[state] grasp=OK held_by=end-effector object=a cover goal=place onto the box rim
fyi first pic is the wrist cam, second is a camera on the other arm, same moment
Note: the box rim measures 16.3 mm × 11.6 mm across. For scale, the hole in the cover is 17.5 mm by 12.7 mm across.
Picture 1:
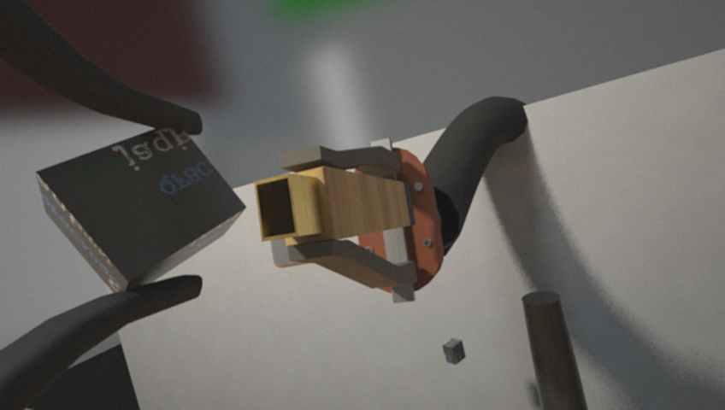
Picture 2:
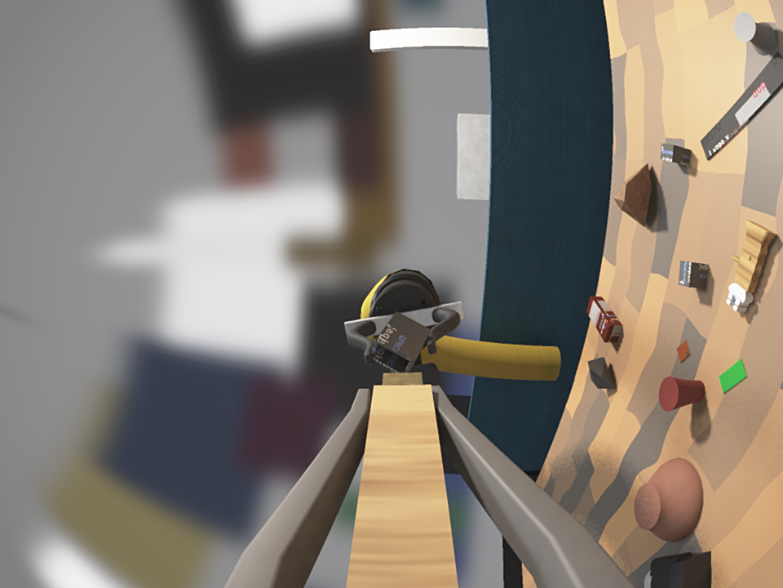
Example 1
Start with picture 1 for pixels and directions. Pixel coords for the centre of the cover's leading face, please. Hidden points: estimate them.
(203, 182)

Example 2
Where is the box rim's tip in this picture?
(275, 208)

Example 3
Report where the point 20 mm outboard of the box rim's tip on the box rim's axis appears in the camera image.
(218, 208)

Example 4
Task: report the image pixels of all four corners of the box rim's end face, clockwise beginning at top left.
(253, 181), (289, 173), (298, 236), (261, 241)

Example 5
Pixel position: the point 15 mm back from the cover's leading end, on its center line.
(131, 219)

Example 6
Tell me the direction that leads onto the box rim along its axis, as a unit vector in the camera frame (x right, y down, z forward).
[0.38, 0.00, 0.92]

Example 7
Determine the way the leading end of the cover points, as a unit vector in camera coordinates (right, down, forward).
[0.56, -0.48, 0.67]

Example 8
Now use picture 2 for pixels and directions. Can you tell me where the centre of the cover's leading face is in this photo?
(390, 359)

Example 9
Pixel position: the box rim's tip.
(402, 384)

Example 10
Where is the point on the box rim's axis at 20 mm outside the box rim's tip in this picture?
(402, 363)

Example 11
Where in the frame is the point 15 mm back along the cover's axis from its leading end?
(403, 339)

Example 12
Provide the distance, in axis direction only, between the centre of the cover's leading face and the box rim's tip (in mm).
22.3 mm

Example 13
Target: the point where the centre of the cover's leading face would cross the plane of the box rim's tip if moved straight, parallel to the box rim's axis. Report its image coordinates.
(389, 382)

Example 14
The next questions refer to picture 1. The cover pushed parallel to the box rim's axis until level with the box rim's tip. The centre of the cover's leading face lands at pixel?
(269, 187)

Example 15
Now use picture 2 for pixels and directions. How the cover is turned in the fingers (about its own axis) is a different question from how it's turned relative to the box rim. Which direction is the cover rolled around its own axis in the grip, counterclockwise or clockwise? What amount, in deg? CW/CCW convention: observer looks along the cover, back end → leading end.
counterclockwise, 26 degrees

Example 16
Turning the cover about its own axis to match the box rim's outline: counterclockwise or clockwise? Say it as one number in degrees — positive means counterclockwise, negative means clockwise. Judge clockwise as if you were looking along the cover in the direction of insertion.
-21

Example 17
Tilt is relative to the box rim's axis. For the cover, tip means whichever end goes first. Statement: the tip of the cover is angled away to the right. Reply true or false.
false

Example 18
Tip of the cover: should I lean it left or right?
Right.

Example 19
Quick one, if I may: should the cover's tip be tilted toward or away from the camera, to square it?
Toward

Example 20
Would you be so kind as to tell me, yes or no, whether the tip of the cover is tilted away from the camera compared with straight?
Yes
